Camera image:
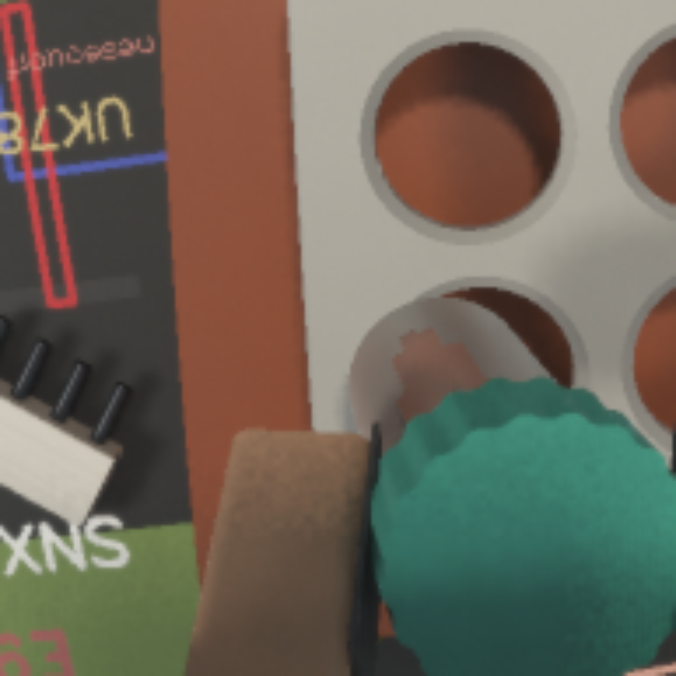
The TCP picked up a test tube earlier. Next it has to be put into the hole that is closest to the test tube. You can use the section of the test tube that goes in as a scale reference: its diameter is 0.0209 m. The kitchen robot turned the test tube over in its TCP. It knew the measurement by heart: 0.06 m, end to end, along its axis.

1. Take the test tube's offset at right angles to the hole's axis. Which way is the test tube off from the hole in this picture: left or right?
left

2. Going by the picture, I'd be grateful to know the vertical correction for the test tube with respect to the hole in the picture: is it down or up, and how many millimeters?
Down, 4 mm

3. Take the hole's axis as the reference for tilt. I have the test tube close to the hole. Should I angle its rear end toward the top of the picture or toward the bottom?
Top

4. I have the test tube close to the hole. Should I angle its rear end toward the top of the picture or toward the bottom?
Top

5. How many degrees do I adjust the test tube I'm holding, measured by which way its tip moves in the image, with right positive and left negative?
9°

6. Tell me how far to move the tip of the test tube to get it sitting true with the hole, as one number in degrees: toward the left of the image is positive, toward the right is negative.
-9°
